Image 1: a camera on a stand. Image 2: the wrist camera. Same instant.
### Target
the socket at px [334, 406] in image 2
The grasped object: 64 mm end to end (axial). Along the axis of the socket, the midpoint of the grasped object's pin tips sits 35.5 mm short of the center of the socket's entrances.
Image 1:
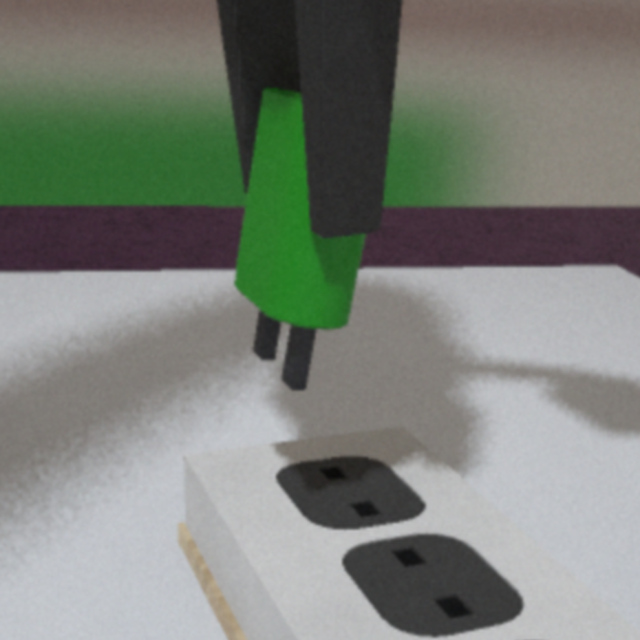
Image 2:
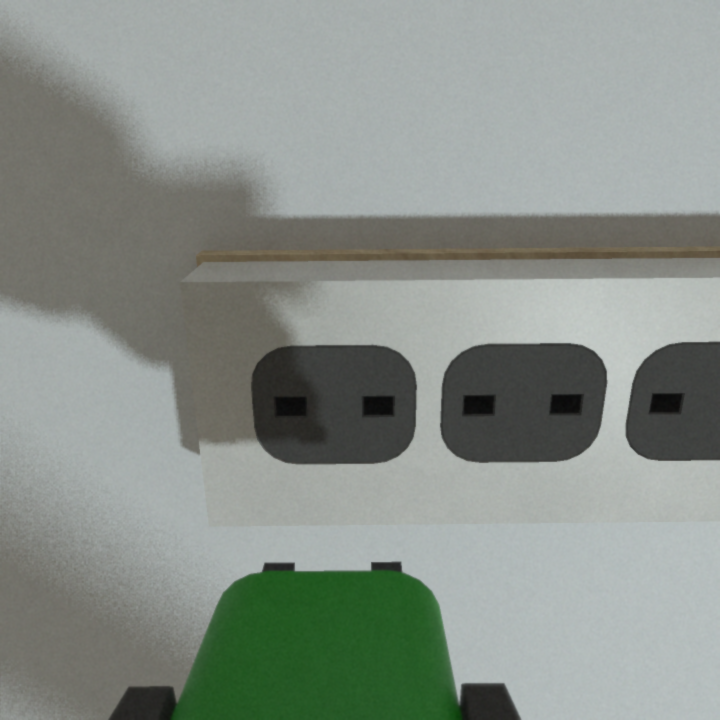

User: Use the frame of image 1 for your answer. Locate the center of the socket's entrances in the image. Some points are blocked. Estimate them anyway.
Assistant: (348, 489)
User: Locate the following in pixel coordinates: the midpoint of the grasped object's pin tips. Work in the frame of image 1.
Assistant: (277, 371)
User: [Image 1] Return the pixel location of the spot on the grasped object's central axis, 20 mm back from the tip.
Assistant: (291, 290)
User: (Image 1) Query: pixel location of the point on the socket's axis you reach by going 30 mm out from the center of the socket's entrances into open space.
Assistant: (353, 383)
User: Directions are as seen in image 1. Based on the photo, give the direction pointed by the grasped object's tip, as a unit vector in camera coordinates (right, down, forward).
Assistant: [-0.19, 0.93, 0.31]
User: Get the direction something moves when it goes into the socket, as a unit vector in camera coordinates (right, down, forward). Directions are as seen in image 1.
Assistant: [-0.04, 0.92, 0.38]
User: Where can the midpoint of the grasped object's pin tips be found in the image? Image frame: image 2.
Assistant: (333, 569)
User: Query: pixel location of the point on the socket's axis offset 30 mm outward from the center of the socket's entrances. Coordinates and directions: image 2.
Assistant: (328, 470)
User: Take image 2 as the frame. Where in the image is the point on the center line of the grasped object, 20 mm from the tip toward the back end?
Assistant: (327, 631)
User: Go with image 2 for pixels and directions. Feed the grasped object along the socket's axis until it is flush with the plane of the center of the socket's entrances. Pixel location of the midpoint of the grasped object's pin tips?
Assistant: (339, 477)
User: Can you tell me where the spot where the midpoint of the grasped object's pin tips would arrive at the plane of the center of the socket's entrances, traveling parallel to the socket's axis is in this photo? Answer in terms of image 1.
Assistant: (276, 502)
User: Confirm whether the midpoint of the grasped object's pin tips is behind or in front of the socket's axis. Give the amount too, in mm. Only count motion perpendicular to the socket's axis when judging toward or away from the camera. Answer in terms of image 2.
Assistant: Behind, 20 mm
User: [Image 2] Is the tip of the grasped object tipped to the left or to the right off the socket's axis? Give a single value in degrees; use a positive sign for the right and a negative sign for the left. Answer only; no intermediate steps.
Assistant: +1
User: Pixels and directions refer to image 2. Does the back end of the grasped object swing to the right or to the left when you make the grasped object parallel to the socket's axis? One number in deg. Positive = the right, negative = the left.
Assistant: +1
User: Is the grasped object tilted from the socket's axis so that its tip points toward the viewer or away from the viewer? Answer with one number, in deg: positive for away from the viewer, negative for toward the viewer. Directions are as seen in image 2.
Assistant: +9
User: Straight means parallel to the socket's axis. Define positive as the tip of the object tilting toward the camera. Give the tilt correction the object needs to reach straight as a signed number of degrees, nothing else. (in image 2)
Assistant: 9
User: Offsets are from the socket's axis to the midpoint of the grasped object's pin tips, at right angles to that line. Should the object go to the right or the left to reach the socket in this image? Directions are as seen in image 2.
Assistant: The left
